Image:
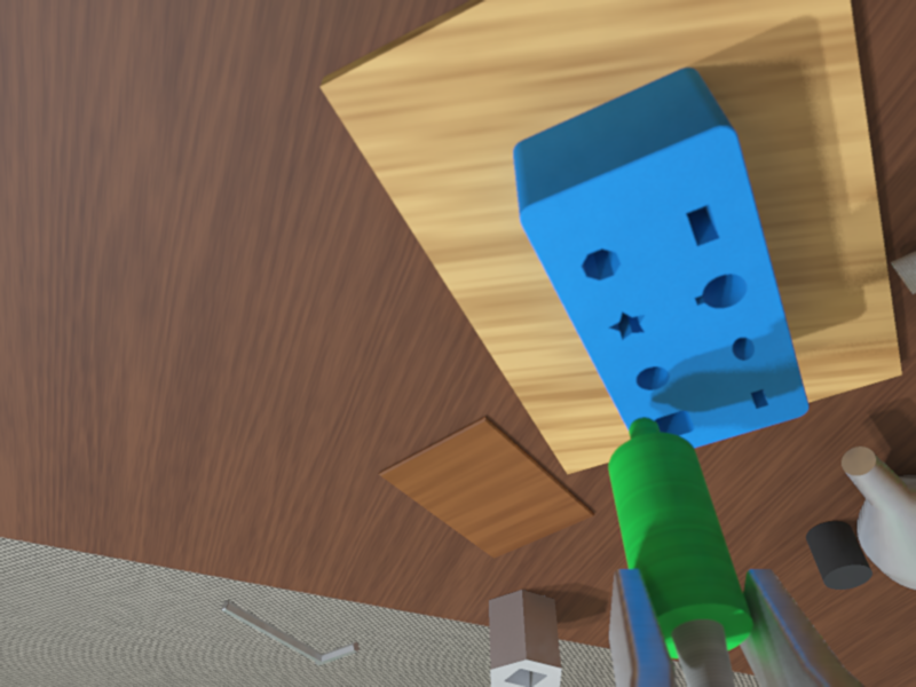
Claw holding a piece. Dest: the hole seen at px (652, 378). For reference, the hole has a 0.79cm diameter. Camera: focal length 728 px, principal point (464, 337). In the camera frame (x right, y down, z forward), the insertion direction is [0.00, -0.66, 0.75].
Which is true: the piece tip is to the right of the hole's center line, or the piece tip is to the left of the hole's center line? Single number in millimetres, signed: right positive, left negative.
-5.0

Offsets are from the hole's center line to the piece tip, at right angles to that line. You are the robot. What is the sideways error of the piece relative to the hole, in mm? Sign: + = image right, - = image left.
-5.0 mm

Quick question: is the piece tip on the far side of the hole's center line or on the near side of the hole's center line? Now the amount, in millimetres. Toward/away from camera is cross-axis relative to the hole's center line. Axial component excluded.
Far side, 6.8 mm

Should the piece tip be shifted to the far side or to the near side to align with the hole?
Near side

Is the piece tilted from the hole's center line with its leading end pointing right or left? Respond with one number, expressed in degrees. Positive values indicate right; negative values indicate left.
-1

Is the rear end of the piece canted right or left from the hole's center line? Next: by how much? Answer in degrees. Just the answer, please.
Right, 1°
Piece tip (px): (642, 425)
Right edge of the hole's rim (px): (669, 374)
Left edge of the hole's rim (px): (636, 382)
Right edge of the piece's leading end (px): (654, 422)
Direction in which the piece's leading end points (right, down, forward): [-0.01, -0.64, 0.77]
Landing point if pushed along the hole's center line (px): (636, 402)
